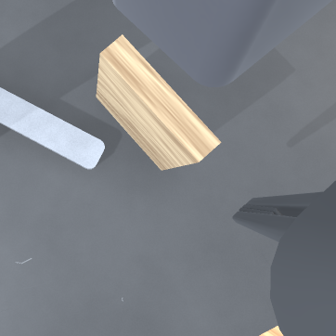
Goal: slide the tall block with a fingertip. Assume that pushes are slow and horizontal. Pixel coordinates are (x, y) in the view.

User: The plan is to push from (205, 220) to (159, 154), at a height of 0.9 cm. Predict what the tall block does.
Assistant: It slides along with almost no turn.
